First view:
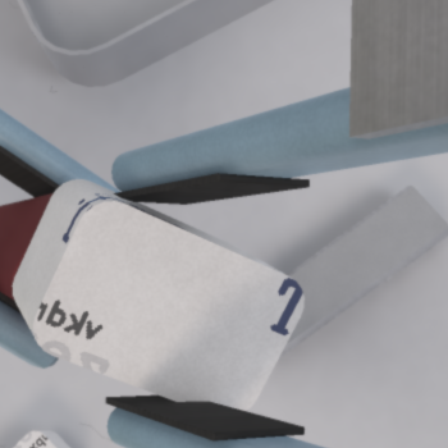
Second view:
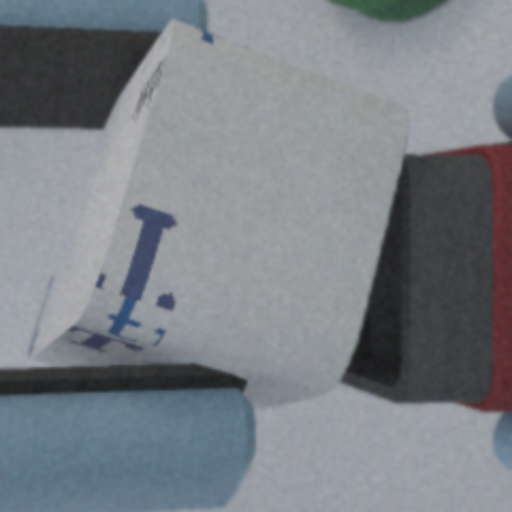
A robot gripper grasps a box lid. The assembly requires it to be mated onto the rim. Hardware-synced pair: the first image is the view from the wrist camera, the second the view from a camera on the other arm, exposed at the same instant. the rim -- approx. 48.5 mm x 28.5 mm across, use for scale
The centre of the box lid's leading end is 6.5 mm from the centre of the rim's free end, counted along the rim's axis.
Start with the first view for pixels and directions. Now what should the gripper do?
Tilt the box lid's back end 16 degrees toward the top of the picture and 9 degrees to the far side, pivoting on its leading end. Roll it 11 degrees clockwise, as seen from its back end. Move the box lid 1.8 mm toward the bottom of the picture and 3.2 mm to the far side. Then guide it straight on.
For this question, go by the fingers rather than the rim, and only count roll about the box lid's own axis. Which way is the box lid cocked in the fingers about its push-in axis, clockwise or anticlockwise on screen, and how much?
clockwise, 21°
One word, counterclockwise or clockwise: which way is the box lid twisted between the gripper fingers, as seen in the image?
clockwise
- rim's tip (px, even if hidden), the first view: [132, 286]
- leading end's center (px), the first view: [134, 279]
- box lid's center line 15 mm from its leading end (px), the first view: [153, 297]
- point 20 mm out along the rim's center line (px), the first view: [174, 288]
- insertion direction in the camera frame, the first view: [-0.36, -0.01, 0.93]
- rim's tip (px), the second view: [348, 274]
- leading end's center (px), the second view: [306, 275]
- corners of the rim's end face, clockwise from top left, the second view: [301, 171], [410, 151], [410, 409], [301, 368]
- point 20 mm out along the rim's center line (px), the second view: [192, 275]
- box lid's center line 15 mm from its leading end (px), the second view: [191, 238]
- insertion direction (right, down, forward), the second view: [0.96, 0.00, 0.28]
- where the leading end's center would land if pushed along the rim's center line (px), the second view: [356, 275]
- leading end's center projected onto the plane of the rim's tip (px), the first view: [121, 279]
